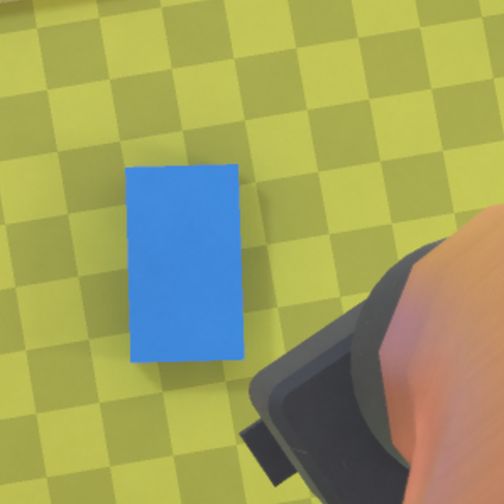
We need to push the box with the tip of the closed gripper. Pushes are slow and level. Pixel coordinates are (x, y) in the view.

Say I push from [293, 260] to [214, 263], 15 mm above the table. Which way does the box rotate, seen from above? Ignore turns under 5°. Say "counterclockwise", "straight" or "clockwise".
straight
